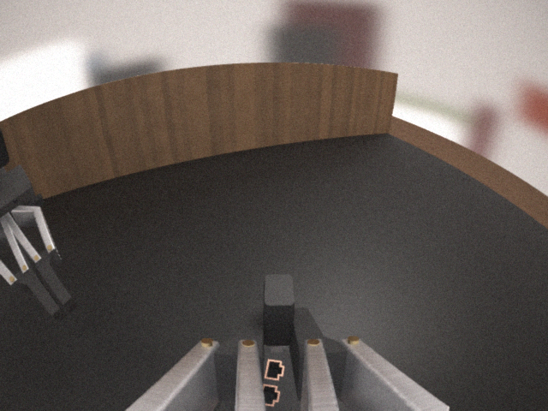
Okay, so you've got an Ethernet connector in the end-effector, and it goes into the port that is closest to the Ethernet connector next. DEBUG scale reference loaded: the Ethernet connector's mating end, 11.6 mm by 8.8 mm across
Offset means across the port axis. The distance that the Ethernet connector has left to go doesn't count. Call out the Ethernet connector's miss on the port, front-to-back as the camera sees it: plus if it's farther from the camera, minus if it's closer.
+5.7 mm
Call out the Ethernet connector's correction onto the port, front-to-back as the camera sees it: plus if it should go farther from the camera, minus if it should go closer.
-5.7 mm
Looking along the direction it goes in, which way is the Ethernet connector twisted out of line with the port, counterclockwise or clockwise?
It's twisted 10° counterclockwise out of line.
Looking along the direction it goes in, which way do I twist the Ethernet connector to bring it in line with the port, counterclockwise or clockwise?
Twist it 10° clockwise.
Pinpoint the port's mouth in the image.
x=273, y=369
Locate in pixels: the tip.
x=276, y=343
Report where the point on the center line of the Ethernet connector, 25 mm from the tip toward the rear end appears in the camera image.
x=277, y=321
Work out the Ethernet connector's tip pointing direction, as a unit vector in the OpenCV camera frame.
[0.00, 0.82, 0.57]
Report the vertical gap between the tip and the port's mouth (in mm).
29.1
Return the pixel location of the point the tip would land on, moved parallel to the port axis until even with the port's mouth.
x=275, y=362
